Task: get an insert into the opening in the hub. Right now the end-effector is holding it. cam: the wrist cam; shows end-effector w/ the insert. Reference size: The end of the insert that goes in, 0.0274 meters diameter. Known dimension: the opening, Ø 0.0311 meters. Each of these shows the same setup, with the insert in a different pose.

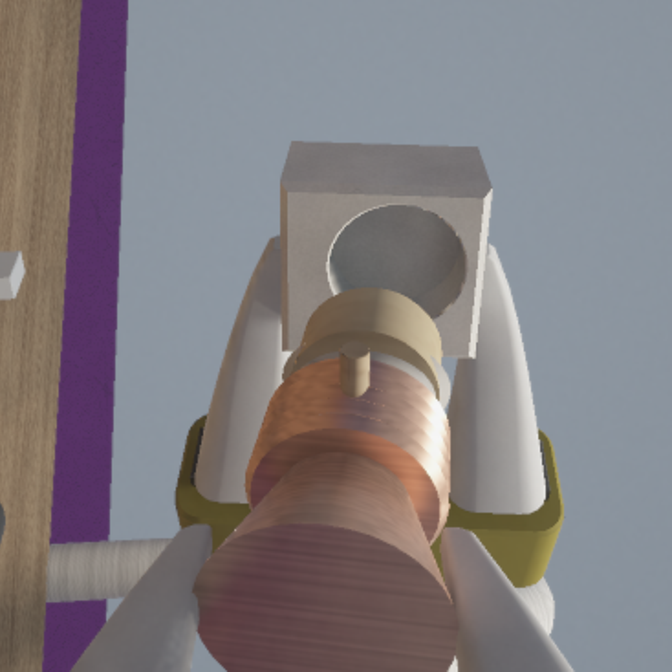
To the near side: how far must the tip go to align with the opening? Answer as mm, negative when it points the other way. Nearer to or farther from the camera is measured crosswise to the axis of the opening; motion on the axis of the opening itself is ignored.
2.2
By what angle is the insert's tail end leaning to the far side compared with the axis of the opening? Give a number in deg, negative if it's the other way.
1
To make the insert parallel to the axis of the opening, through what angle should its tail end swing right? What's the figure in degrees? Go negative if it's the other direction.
5
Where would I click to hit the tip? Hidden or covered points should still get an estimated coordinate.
(372, 344)

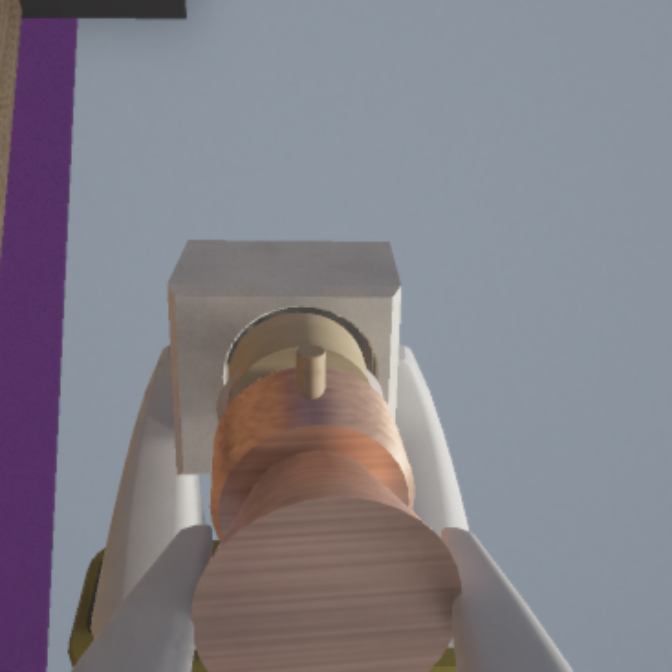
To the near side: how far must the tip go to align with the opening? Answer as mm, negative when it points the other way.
-2.7
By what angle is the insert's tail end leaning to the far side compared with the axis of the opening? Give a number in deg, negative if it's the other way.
0
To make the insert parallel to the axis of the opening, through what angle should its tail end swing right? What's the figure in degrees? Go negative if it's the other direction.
-5
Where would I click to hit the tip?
(296, 372)

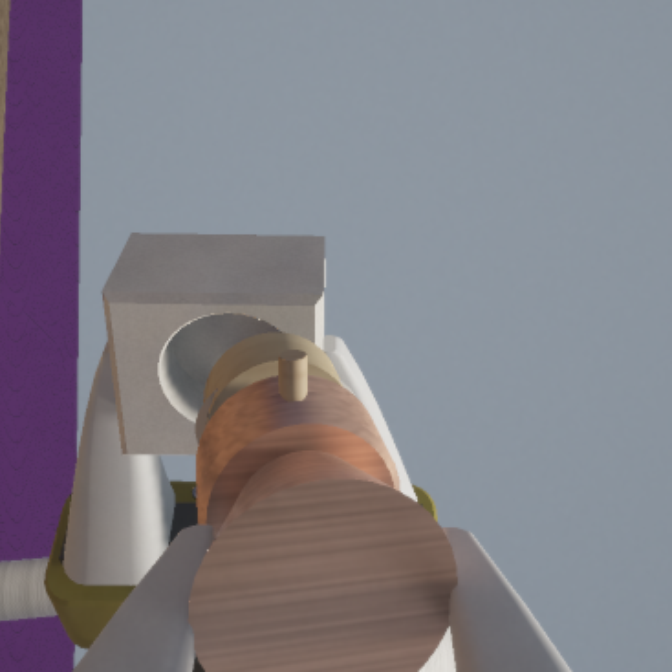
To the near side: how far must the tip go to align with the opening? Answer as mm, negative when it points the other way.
-7.1
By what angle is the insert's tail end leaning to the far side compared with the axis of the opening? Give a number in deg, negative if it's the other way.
-15
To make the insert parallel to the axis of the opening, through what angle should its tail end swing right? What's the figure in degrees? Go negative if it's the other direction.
-8
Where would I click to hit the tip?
(272, 394)

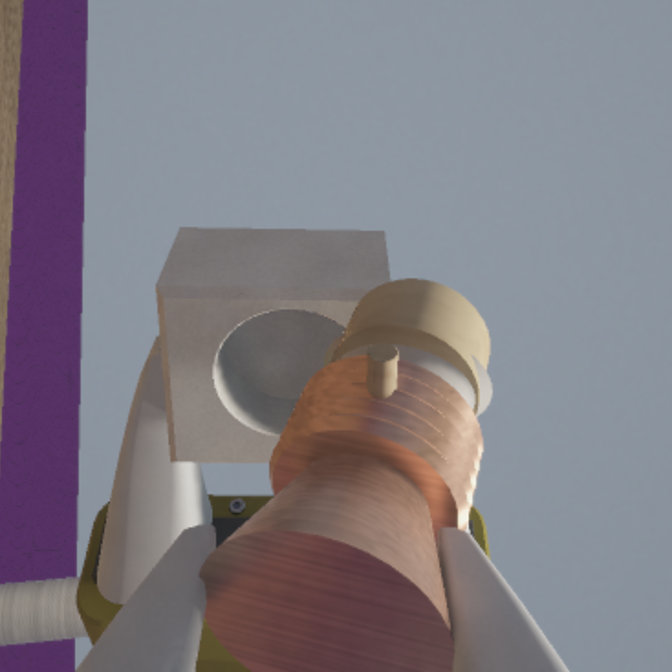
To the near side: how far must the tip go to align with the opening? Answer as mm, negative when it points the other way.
-11.9
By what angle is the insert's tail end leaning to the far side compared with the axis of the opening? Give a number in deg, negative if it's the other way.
4
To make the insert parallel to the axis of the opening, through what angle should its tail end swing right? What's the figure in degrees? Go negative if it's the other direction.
16
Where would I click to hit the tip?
(420, 335)

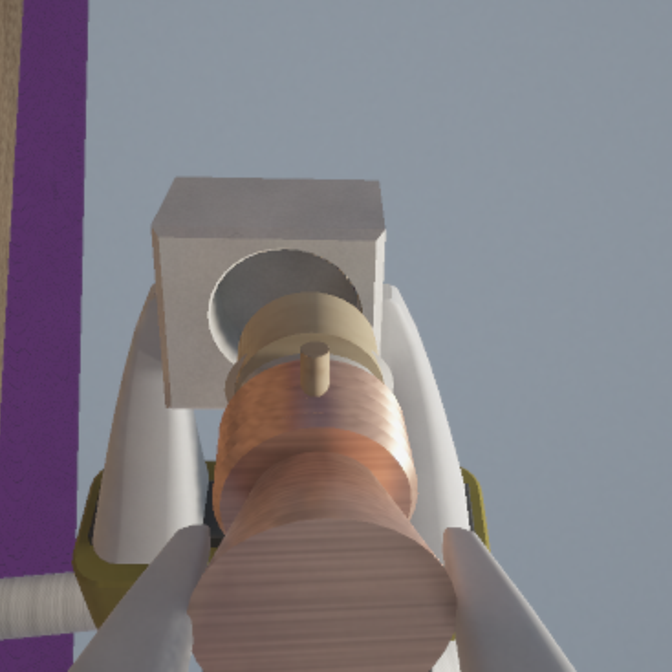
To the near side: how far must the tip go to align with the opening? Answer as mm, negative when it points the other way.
1.8
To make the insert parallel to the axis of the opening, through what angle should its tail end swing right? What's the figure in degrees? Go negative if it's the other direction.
-4
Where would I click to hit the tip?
(307, 349)

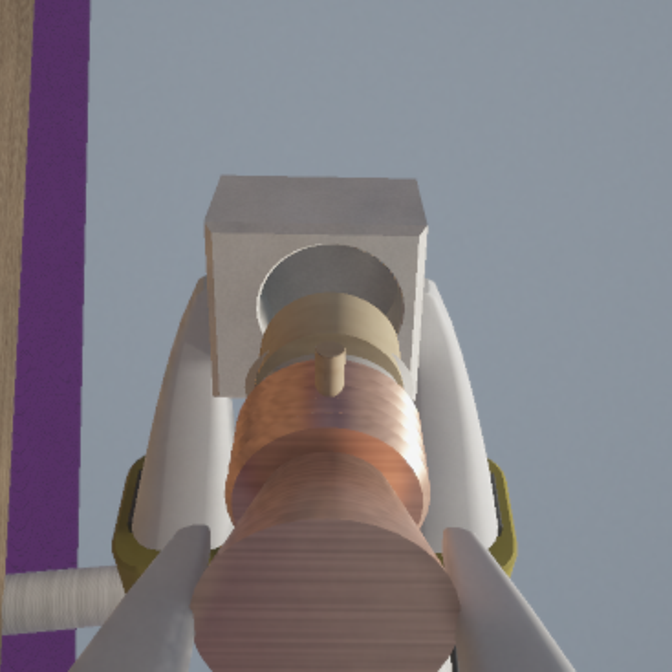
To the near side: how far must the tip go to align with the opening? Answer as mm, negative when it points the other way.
0.0
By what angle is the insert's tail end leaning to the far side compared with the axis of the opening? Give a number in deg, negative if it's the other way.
0
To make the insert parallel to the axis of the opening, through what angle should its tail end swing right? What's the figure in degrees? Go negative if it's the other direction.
0
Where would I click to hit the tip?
(330, 349)

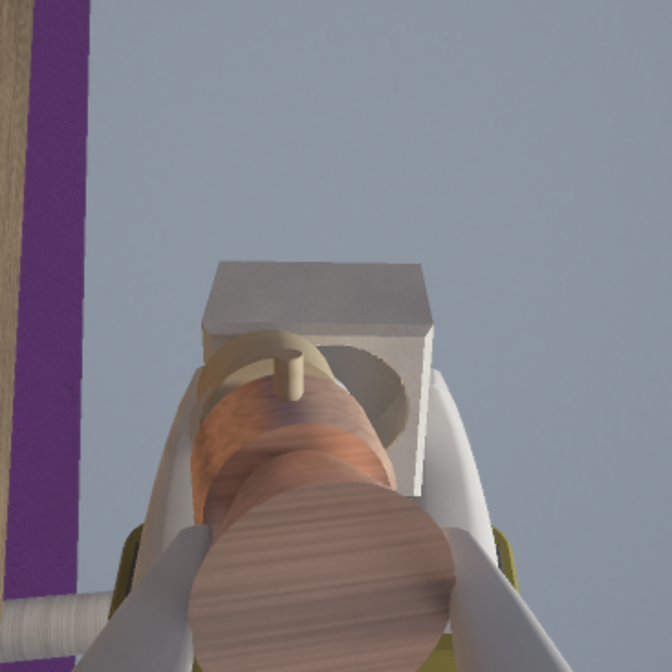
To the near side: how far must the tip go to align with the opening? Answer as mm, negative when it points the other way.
-6.1
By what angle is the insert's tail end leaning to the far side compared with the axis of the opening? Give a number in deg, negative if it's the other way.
-11
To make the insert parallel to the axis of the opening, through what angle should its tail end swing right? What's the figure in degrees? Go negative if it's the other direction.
-11
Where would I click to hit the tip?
(264, 391)

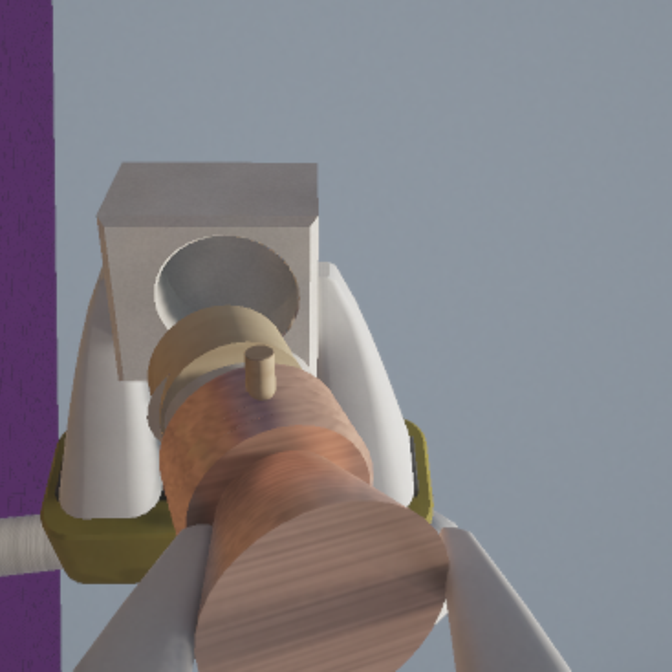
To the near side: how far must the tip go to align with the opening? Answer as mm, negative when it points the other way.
0.2
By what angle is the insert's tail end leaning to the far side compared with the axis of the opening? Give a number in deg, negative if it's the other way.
-10
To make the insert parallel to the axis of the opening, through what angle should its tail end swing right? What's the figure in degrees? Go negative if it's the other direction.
-17
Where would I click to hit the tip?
(217, 365)
